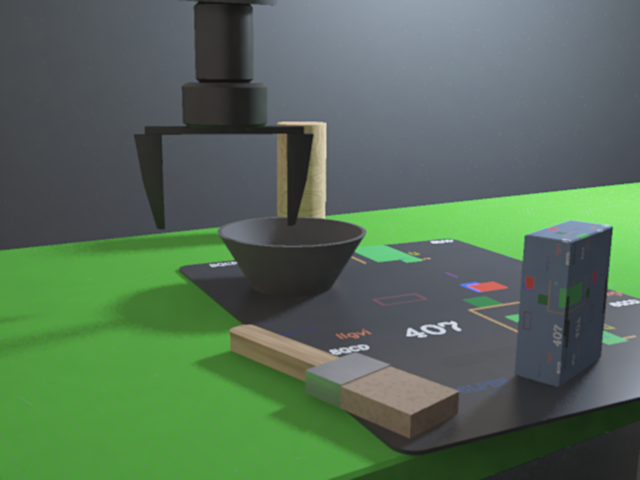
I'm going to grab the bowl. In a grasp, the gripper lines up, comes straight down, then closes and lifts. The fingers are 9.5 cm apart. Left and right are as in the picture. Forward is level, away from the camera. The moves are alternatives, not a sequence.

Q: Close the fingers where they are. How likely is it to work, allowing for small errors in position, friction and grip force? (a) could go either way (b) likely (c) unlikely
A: c

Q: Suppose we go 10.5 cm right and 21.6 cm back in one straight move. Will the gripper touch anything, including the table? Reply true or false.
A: false
